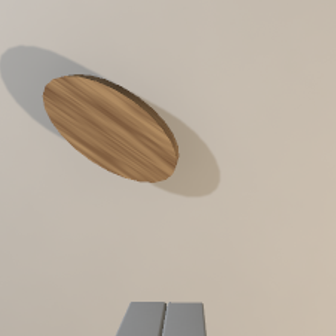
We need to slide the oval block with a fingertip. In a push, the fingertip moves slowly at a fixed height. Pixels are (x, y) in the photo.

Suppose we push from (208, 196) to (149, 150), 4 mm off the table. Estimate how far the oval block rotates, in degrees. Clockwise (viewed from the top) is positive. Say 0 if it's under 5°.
0
